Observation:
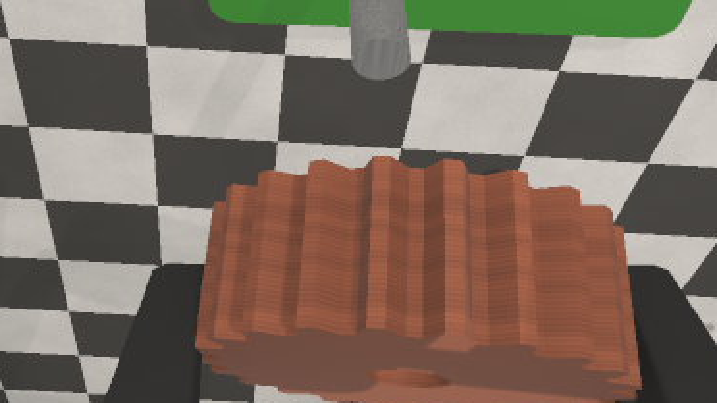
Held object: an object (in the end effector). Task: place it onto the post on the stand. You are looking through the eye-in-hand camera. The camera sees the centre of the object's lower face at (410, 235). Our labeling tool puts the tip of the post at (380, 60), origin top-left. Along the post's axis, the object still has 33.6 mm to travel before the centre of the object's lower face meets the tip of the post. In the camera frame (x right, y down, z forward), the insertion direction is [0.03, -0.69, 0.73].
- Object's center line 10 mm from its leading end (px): (408, 311)
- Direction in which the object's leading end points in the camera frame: [0.10, -0.85, 0.52]
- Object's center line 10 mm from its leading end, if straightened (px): (416, 304)
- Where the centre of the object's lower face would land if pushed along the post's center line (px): (393, 55)

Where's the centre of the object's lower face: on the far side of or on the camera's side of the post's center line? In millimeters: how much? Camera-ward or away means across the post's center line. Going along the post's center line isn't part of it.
0.9 mm to the camera's side

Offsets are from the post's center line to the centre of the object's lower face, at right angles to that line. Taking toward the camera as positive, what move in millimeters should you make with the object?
-0.9 mm

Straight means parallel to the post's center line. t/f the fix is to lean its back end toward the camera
true

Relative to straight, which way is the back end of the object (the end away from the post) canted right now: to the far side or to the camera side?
Far side

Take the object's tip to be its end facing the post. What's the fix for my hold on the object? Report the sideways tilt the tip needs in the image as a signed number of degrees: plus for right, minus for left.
-6°
